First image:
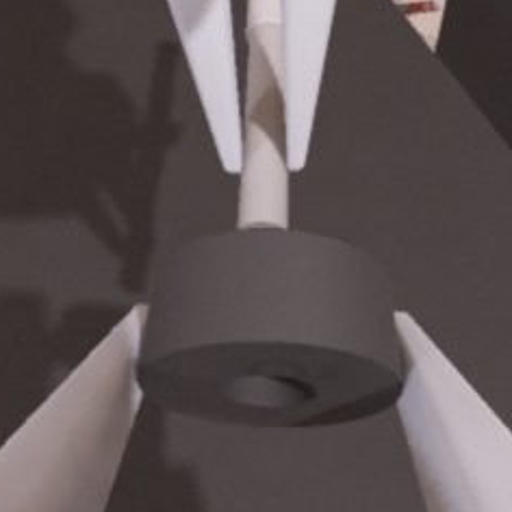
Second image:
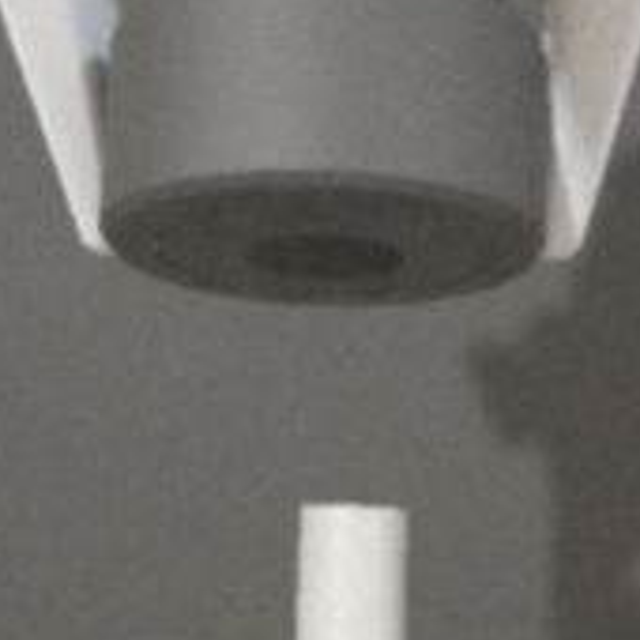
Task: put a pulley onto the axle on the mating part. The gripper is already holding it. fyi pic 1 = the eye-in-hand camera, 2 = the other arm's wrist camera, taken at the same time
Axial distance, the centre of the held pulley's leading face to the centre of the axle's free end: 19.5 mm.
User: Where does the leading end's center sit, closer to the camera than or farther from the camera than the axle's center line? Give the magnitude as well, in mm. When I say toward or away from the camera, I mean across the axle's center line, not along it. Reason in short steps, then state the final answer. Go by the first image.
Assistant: The first image: leading end at (271, 287), axle at (262, 235)
The second image: leading end at (323, 258), axle at (353, 508)
Let g be the gap along the axis, d the offset away from the first image's camera, and s the offset to the right in the first image
s ≈ 1.8 mm
In the first image it looks 7.8 mm out along the axis: 0.85 g + 0.52 d = 7.8
In the second image it looks 20.0 mm out along the axis: 1.0 g - 0.03 d = 20.0
Solving: g = 19.5 mm, d = -16.9 mm
=> closer, 16.9 mm
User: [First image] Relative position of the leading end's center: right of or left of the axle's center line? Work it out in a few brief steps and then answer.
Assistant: Leading end at (271, 287), axle at (262, 235)
Gap along the axis ≈ 19.5 mm
Pushed straight on, it lands at (273, 184)
Its miss has a component of 9.7 px right
Scale that way ≈ 5.44 px/mm
Offset = 9.7 / 5.44 = 1.8 mm
=> right
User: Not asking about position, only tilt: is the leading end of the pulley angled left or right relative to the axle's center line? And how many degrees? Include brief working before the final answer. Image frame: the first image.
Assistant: Leading end at (271, 287)
10 mm back along its center line: (269, 352)
If it were straight, that would be at (269, 352)
The difference has a component of 0.0 px left
At about 7.1 px/mm, that's 0.0 / 7.1 = 0.0 mm
Its back end leans asin(0.0 / 10) = 0° that way
=> 0°
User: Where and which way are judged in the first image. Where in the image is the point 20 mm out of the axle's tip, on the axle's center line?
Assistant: (258, 334)
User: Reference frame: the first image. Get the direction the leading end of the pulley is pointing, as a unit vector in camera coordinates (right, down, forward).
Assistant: [0.04, -0.78, 0.63]
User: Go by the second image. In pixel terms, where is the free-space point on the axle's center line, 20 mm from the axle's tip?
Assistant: (359, 301)
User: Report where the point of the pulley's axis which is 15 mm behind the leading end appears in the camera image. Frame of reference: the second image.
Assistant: (328, 82)
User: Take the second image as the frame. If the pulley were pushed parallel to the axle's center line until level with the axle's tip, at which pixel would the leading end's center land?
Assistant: (315, 501)
